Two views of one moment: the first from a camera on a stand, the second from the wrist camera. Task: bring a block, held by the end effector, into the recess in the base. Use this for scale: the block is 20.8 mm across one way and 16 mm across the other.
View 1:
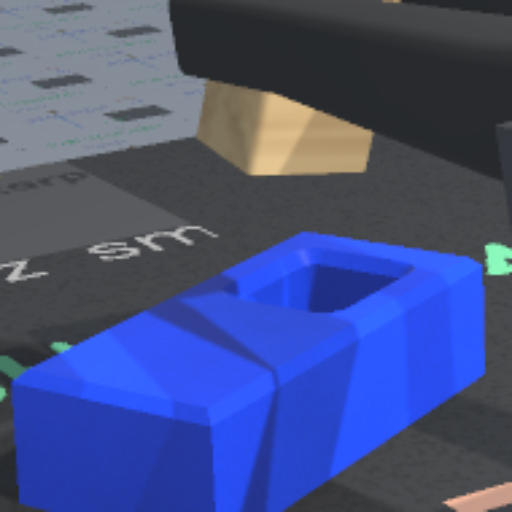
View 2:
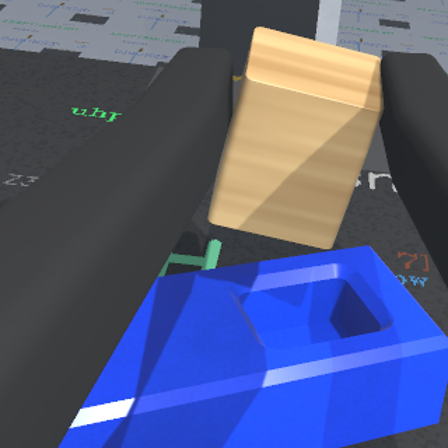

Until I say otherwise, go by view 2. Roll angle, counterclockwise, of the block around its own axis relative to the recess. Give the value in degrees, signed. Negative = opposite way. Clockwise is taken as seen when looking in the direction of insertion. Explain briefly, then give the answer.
Across its bottom, its midline runs from (212, 191) to (333, 219)
Matched to the recess, that would run from (215, 209) to (328, 202)
So it's rolled about 24° clockwise
So: -24
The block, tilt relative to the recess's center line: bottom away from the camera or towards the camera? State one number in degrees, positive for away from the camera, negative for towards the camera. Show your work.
If it were straight, the block would be seen about 60° from end-on
It's seen about 51° from end-on
Its top leans 60 - 51 = 9° towards the camera, so its bottom points away from the camera
So: +9
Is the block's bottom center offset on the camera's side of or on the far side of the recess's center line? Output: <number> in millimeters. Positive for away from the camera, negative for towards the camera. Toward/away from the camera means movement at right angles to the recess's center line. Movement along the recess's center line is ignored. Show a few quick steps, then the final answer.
View 2: bottom at (273, 205), recess at (310, 303)
View 1: bottom at (280, 154), recess at (319, 279)
Let g be the gap along the axis, d the offset away from view 2's camera, and s the offset to the right in view 2
s ≈ -8.4 mm
In view 2 it looks 15.1 mm out along the axis: 0.81 g + 0.58 d + 0.02 s = 15.1
In view 1 it looks -4.9 mm across the axis (right is positive): -0.51 d + 0.86 s = -4.9
Solving: g = 22.1 mm, d = -4.6 mm
So: -4.6
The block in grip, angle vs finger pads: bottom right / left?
Left
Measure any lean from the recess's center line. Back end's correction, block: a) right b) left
b
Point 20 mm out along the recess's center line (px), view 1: (314, 151)
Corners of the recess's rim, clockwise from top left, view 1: (229, 292), (309, 250), (406, 266), (329, 309)
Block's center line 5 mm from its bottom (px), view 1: (286, 122)
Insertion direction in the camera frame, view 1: [0.04, 0.98, 0.21]
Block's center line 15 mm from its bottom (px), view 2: (295, 135)
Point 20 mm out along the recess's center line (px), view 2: (323, 208)
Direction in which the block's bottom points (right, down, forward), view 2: [-0.27, 0.79, 0.55]
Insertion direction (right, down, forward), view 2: [-0.12, 0.90, 0.41]
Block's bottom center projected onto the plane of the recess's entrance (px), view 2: (262, 312)
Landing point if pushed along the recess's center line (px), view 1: (286, 297)
